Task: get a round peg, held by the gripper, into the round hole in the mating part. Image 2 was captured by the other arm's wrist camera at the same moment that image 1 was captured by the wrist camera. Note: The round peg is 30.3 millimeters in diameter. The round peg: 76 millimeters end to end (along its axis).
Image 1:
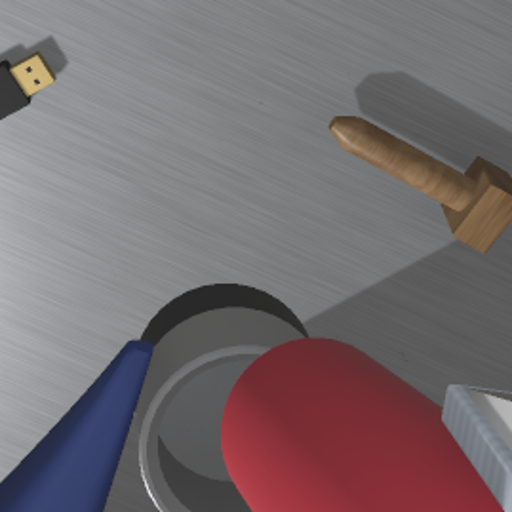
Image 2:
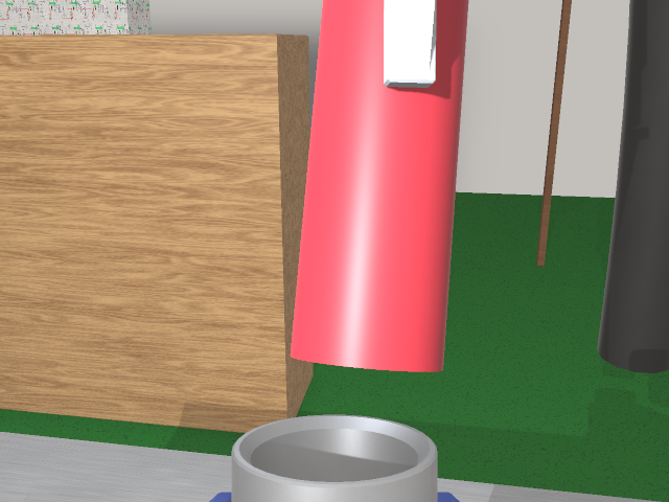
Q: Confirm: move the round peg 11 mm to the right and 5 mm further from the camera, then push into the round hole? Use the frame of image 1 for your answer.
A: No. That move goes the wrong way. Swing the round peg's rear end 9° to the left and 4° further from the camera, pivoting on its tip. Move the round peg 11 mm to the left and 5 mm further from the camera. Then slide it straight in.
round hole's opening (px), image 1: [246, 450]
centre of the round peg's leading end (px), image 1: [312, 430]
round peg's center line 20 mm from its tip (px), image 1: [352, 472]
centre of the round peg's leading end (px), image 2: [366, 362]
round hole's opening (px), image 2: [334, 444]
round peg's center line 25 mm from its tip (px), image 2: [376, 237]
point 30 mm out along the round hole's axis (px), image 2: [334, 280]
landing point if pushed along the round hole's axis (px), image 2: [365, 425]
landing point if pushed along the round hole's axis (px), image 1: [299, 400]
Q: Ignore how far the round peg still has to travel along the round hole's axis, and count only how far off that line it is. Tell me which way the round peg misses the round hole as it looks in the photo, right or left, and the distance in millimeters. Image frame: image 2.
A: Right, 6 millimeters
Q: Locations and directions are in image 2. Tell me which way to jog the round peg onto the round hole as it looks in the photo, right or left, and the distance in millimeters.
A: Left, 6 millimeters
